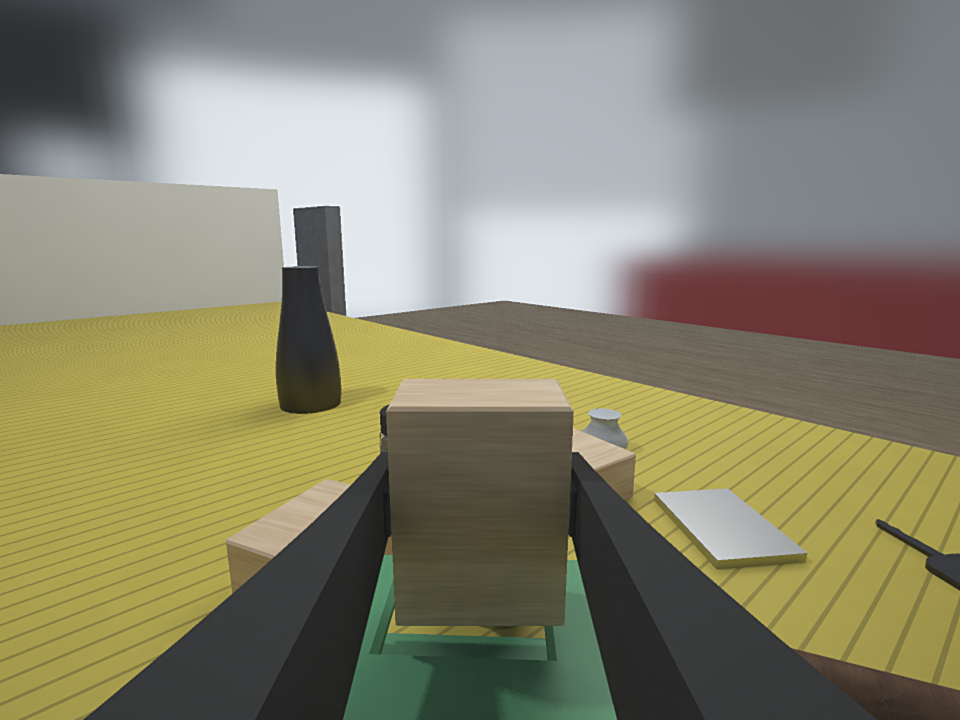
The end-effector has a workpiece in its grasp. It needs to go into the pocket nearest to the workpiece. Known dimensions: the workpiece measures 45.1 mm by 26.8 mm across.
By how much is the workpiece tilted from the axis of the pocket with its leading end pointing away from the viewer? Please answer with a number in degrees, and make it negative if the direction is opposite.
0

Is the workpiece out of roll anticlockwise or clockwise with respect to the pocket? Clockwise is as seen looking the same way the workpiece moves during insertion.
Anticlockwise

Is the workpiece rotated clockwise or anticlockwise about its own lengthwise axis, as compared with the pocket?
Anticlockwise

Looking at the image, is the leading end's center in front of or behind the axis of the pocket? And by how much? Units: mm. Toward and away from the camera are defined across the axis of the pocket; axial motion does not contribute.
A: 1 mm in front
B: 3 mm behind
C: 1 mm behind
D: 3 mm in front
A
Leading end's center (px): (480, 595)
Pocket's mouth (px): (466, 615)
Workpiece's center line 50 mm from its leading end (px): (480, 434)
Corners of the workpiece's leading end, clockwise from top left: (411, 569), (548, 569), (560, 626), (399, 626)
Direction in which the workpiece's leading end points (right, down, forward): [0.00, 0.97, 0.23]
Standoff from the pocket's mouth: 8 mm
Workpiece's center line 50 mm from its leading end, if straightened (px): (480, 434)
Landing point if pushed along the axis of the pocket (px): (480, 617)
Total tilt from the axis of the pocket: 0 deg
